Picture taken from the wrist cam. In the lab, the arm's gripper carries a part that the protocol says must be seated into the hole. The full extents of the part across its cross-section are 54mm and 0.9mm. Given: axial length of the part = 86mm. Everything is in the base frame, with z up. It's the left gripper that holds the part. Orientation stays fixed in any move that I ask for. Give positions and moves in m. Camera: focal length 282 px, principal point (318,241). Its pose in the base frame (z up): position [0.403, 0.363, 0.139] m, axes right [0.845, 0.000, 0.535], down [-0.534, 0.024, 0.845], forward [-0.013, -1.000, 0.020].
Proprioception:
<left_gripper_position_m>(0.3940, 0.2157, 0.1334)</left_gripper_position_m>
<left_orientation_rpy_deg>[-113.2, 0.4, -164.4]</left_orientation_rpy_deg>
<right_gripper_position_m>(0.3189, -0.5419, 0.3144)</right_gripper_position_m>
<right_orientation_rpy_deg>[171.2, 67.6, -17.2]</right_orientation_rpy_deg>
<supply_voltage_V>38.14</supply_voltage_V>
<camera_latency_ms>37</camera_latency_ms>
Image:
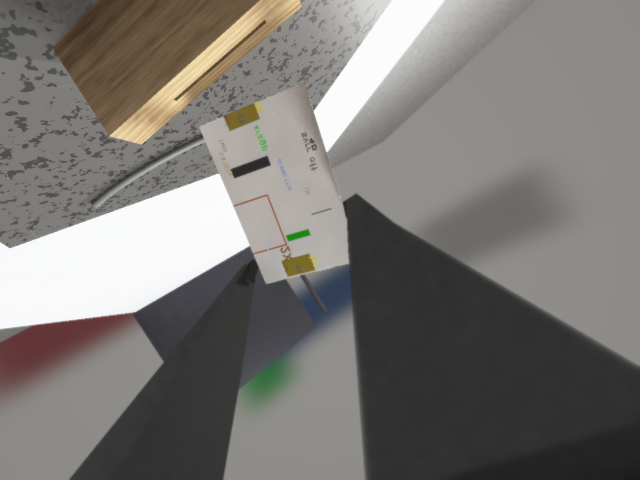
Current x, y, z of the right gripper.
(0.3189, -0.5419, 0.3144)
